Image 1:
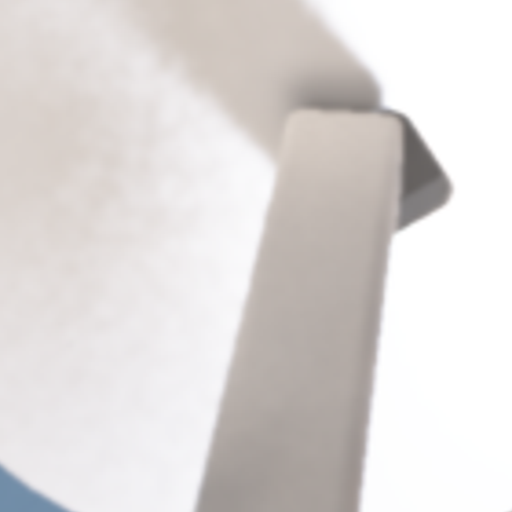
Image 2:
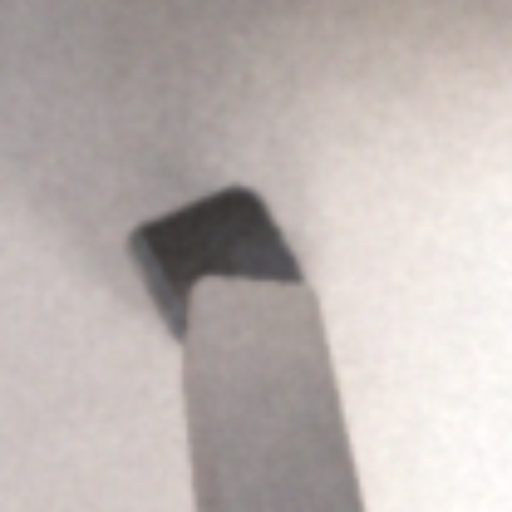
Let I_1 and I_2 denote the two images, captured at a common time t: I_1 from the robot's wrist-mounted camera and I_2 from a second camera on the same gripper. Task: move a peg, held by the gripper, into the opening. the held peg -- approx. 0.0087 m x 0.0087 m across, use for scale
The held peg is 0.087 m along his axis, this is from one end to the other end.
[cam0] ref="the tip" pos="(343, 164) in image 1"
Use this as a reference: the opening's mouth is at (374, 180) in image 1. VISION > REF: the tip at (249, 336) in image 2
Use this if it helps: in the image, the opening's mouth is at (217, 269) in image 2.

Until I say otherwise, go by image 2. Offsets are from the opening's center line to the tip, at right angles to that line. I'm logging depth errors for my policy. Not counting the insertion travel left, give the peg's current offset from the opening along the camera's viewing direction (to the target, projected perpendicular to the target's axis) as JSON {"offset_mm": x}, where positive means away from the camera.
{"offset_mm": 3.2}
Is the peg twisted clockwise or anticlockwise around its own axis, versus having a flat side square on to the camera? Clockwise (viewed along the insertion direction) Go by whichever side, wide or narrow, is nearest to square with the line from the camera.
clockwise
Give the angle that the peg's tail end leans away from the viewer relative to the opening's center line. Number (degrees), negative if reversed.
1
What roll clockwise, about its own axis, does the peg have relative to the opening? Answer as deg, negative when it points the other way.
33
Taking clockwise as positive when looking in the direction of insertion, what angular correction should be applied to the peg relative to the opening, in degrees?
-33°
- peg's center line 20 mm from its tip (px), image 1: (319, 298)
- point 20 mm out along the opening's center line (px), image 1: (394, 319)
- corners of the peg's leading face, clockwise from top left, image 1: (287, 108), (404, 115), (398, 218), (285, 211)
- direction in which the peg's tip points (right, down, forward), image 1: [0.14, -0.52, 0.84]
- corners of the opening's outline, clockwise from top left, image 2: (124, 237), (249, 184), (310, 301), (187, 351)
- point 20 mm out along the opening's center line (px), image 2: (196, 410)
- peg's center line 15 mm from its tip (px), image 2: (267, 452)
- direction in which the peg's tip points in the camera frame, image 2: [-0.13, -0.57, 0.81]
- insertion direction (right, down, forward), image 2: [0.00, -0.54, 0.84]
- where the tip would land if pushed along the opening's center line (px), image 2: (251, 315)
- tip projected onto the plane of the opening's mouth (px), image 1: (341, 145)
